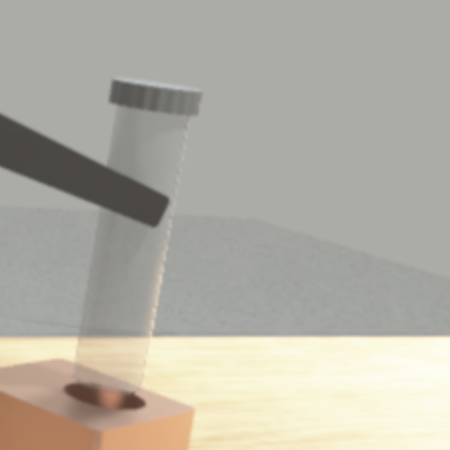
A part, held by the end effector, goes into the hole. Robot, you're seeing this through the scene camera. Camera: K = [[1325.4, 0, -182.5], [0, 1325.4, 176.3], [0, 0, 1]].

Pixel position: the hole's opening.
[104, 395]

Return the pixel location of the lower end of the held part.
[106, 383]

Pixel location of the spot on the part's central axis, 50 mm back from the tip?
[135, 210]

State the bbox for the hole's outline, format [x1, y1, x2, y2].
[63, 382, 146, 410]

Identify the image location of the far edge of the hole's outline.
[106, 385]

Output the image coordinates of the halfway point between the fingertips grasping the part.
[144, 204]

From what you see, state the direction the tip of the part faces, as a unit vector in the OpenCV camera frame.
[-0.13, 0.98, 0.15]

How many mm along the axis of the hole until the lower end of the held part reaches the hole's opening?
3 mm

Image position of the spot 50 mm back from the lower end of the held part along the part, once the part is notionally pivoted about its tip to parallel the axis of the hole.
[135, 210]

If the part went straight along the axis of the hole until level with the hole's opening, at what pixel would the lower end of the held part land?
[104, 395]

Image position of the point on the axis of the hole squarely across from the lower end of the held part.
[106, 384]
